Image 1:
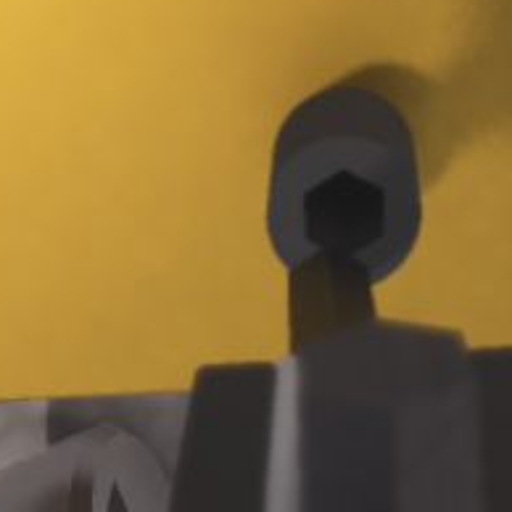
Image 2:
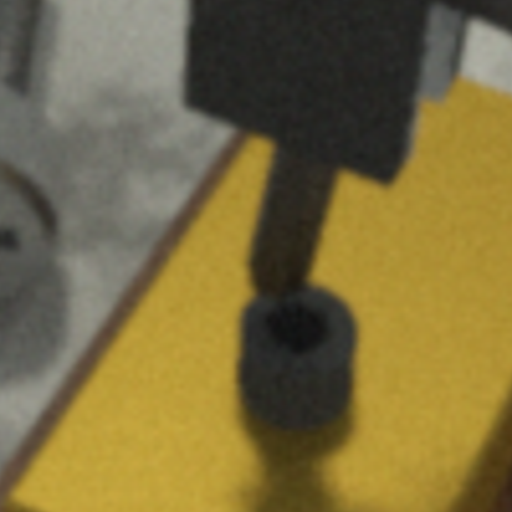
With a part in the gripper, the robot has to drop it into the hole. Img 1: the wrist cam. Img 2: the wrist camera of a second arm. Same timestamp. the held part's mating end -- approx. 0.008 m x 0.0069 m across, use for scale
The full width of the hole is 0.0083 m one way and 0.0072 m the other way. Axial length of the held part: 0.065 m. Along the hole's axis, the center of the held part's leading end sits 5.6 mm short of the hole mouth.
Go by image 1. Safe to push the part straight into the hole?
Not yet. Swing the part's tail end 3° left and 9° to the far side, pivoting on its tip. Shift the part 1.4 mm right and 3.7 mm to the near side. Then push it straight in.

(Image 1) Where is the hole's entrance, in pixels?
[344, 214]

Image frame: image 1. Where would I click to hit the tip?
[327, 291]

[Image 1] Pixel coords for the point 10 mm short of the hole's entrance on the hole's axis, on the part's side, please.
[344, 278]

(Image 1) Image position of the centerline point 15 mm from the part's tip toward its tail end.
[337, 376]

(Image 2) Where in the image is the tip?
[276, 276]

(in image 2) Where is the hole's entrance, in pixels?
[297, 327]

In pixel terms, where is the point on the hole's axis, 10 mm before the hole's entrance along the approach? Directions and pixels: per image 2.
[300, 271]

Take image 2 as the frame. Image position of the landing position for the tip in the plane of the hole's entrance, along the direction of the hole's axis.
[275, 307]

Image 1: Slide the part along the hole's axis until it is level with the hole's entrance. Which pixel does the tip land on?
[328, 255]

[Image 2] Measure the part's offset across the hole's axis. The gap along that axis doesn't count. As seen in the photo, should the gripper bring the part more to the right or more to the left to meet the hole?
It should bring it more to the right.

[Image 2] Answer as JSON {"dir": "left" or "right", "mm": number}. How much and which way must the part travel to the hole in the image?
{"dir": "right", "mm": 2.8}
